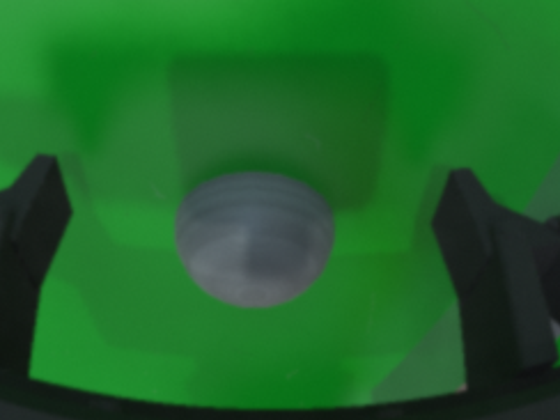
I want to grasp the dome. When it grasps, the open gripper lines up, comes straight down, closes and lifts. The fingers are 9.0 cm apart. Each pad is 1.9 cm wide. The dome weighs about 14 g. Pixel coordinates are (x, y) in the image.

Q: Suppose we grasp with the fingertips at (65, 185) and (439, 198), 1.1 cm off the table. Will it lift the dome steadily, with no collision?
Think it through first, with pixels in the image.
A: Way in: clear.
The fingers overlap it by 0.6 cm from their tips.
They meet a corner or a slope.
That's too steep for friction to hold.
Answer: No.
